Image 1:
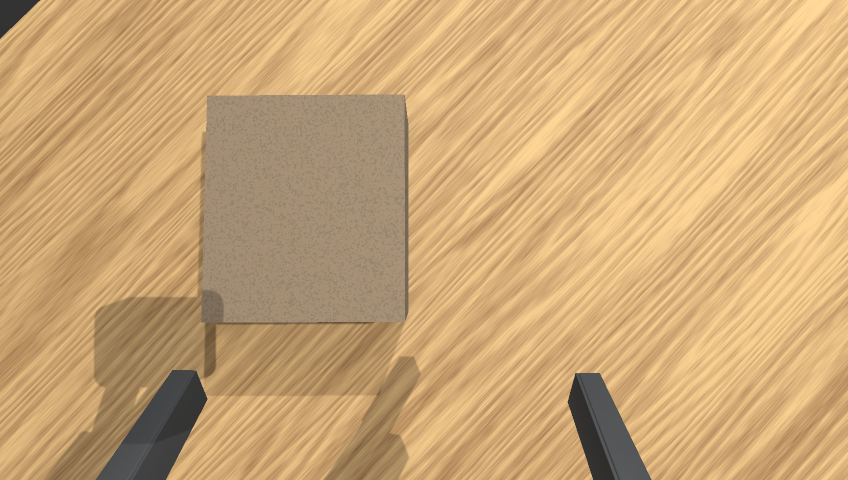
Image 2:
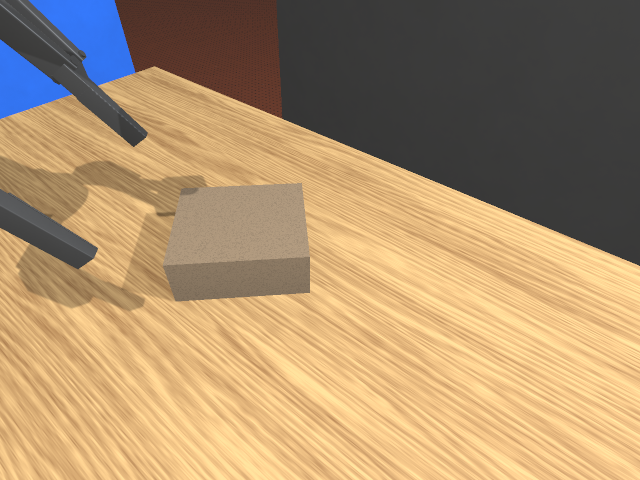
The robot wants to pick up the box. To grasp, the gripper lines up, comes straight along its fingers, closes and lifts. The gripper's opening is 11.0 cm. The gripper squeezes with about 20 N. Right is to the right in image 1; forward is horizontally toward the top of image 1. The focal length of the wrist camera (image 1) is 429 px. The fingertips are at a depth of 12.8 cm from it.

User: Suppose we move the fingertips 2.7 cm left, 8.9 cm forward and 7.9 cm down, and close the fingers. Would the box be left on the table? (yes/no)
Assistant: yes

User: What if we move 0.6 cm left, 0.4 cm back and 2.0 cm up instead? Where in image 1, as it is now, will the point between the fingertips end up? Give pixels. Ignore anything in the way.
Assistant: (354, 422)

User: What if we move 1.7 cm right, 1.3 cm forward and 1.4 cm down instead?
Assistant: (441, 334)
